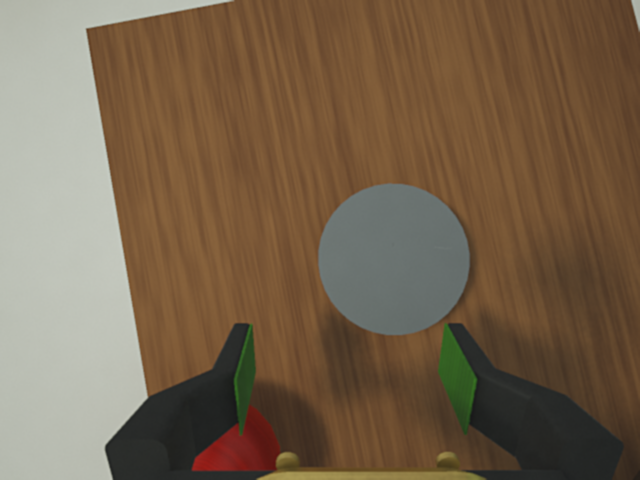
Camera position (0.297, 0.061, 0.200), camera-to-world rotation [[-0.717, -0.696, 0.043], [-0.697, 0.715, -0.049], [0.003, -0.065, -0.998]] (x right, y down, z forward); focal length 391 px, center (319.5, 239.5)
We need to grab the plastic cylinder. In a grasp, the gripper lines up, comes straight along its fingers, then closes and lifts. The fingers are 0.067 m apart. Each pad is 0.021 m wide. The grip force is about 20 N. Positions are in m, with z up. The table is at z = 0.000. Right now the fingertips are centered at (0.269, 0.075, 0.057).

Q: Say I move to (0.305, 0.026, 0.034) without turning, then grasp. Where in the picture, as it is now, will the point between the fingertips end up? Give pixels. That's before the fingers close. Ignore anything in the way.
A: (363, 193)

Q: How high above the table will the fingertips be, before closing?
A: 0.034 m

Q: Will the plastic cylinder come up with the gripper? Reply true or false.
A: false

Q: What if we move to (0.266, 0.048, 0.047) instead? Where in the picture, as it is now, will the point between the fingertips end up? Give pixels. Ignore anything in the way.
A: (399, 296)

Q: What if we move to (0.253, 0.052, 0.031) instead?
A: (408, 321)

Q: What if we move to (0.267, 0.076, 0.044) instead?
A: (348, 346)

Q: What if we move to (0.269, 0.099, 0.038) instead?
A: (304, 380)

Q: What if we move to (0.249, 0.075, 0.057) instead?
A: (389, 388)

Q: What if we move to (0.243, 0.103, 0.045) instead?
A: (344, 441)

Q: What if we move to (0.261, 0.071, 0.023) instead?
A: (361, 338)
